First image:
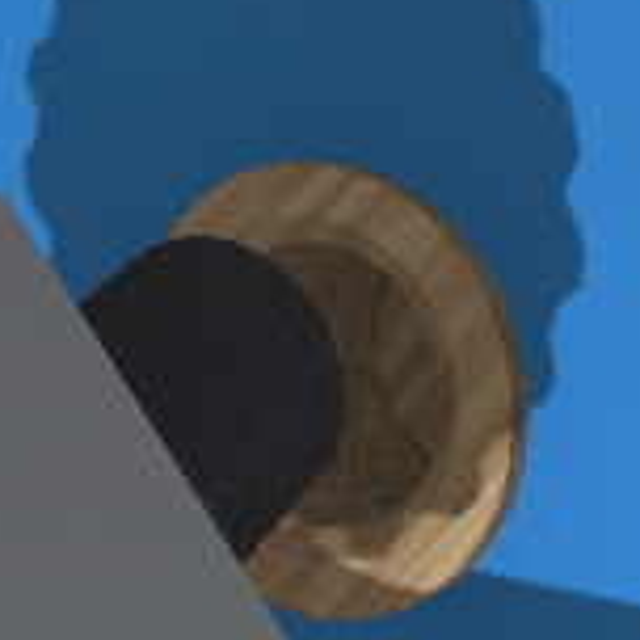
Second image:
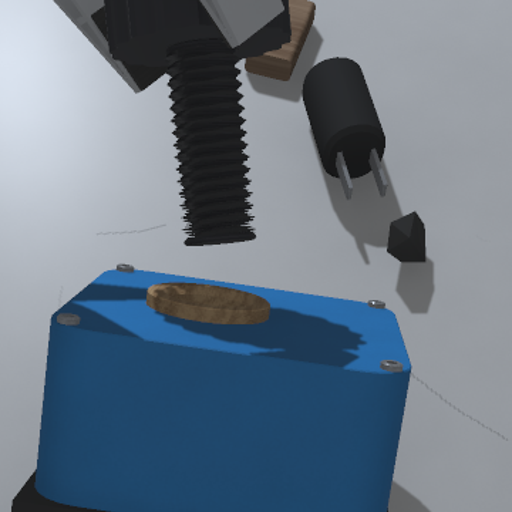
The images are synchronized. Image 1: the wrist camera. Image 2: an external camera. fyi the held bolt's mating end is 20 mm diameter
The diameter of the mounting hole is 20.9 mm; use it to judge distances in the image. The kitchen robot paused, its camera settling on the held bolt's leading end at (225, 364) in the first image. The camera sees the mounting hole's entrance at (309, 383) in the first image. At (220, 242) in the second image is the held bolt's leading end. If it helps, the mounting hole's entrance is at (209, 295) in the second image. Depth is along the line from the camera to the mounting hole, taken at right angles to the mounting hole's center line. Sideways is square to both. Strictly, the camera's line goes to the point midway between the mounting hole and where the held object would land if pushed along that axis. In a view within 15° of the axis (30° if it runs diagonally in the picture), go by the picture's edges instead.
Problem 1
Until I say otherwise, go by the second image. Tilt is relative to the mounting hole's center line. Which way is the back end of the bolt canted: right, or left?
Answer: It's canted left.
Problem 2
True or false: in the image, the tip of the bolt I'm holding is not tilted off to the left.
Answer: True
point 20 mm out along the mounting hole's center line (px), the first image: (187, 402)
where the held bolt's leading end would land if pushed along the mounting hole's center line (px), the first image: (313, 352)
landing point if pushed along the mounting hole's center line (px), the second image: (213, 297)
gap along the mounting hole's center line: 15 mm
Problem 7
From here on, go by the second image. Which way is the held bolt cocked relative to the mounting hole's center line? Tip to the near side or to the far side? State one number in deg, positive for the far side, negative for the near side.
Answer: -11.2
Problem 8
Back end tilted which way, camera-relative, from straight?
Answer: Away from the camera.
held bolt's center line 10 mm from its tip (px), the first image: (168, 417)
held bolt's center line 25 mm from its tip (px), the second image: (211, 147)
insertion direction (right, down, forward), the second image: [-0.13, 0.97, 0.22]
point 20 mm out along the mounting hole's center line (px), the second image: (218, 222)
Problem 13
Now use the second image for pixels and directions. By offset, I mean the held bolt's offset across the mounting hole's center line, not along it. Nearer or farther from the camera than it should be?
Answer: nearer
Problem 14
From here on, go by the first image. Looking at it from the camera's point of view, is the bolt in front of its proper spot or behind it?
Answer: front
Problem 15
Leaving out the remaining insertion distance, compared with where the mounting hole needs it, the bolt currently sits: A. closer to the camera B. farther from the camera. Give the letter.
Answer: A
